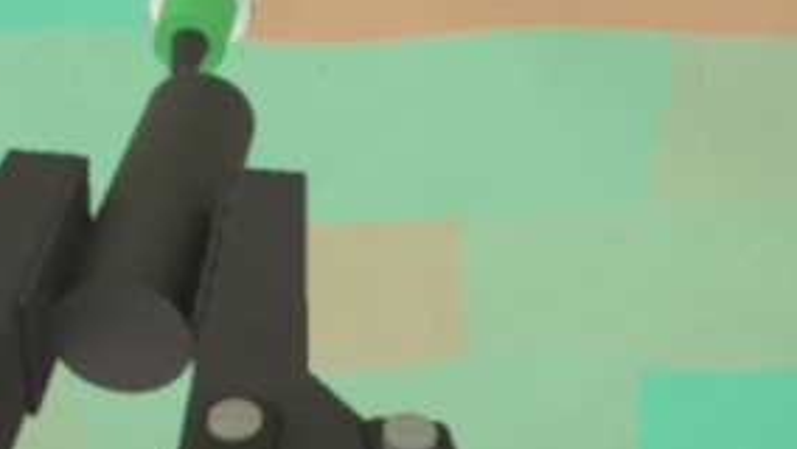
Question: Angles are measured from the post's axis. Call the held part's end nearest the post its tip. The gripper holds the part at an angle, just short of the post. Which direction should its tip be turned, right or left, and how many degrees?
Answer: Left, 3.9 degrees

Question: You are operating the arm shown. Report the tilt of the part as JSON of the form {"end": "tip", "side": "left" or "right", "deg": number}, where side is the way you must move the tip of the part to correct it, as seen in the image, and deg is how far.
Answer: {"end": "tip", "side": "left", "deg": 3.9}

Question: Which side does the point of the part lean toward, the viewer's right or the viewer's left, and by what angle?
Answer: The viewer's right, 3.9°

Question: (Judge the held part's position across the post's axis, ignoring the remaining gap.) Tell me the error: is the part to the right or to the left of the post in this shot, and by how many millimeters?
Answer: To the right, 4 millimeters

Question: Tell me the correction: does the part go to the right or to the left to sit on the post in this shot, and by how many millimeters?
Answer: To the left, 4 millimeters
